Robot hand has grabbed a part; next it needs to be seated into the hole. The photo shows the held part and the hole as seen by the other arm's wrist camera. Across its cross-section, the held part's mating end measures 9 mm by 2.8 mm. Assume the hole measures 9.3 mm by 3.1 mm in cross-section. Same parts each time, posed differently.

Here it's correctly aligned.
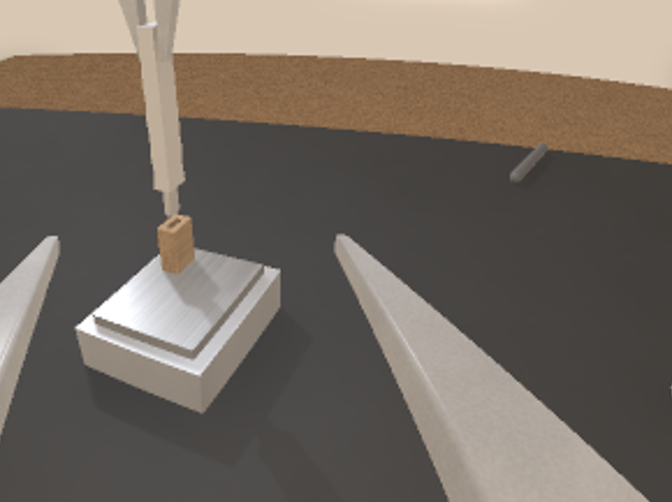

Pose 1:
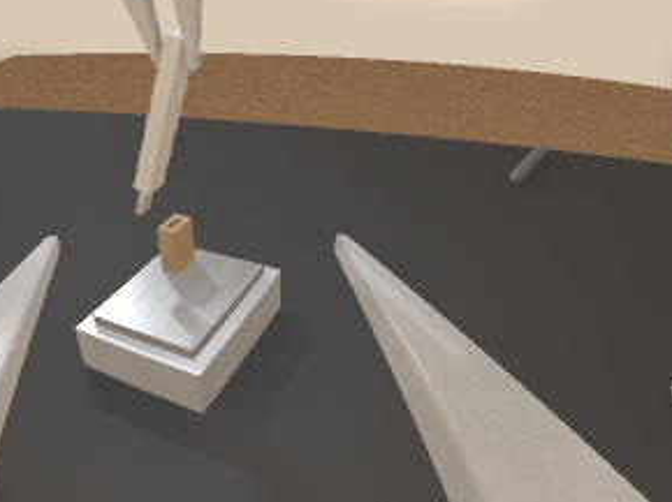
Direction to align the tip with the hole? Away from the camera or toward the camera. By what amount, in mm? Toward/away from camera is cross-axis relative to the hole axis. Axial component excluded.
3.9 mm toward
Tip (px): [142, 211]
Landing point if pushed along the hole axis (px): [144, 222]

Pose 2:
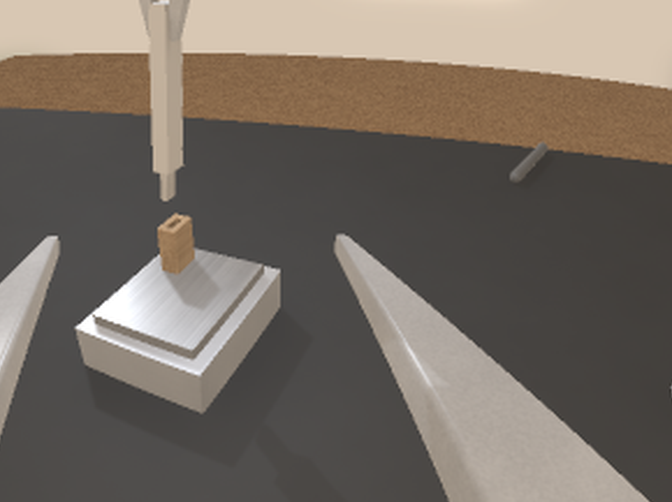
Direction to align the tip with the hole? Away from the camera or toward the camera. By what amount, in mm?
1.7 mm away
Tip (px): [168, 197]
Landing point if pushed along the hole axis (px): [171, 224]

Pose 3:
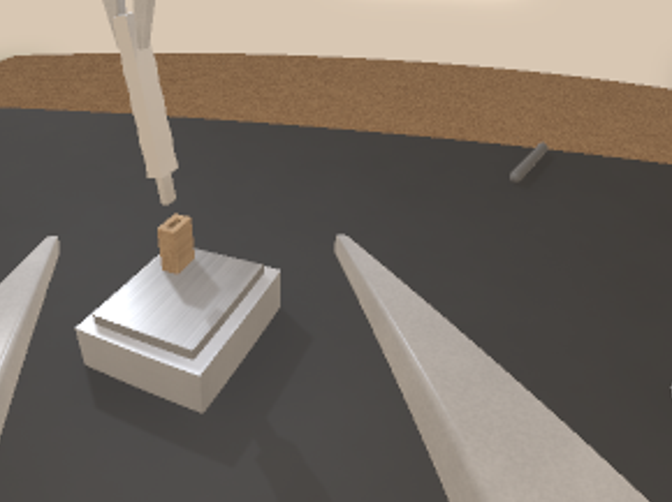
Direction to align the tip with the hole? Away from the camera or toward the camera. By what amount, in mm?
1.3 mm toward
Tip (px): [169, 201]
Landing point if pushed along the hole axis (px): [171, 221]

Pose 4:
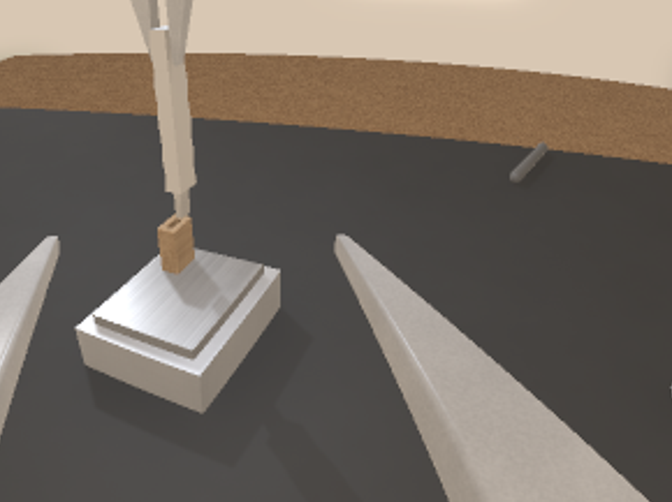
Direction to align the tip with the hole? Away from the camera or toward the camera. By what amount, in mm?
0.5 mm toward
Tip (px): [184, 215]
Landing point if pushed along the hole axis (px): [184, 221]

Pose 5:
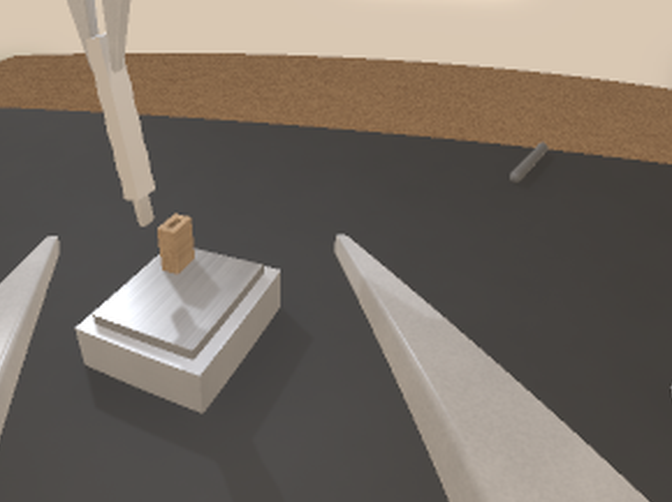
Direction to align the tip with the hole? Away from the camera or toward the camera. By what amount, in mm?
3.2 mm away
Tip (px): [147, 222]
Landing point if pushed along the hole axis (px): [148, 229]

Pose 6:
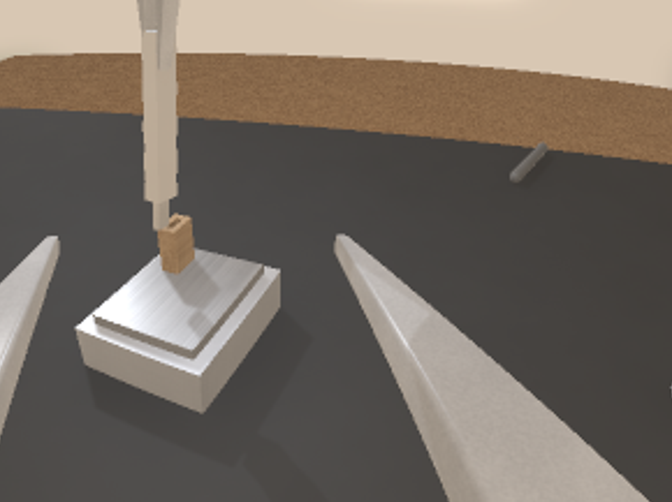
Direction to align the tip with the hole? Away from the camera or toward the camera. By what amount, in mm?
8.3 mm away
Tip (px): [161, 227]
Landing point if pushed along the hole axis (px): [162, 233]

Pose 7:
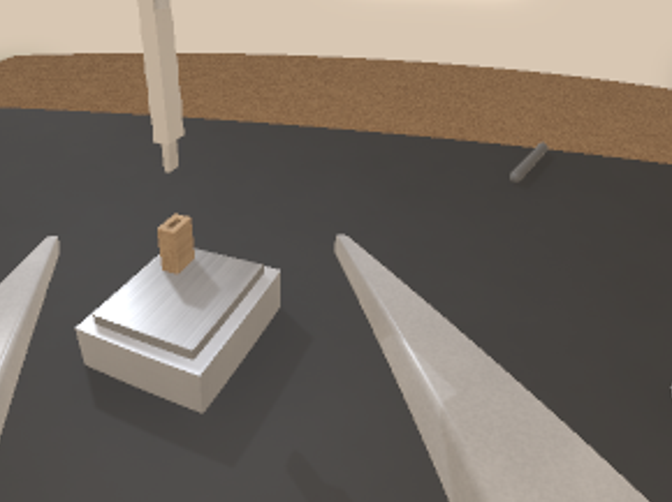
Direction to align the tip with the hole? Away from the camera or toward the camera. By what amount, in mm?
1.0 mm toward
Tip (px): [172, 168]
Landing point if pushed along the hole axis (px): [177, 221]
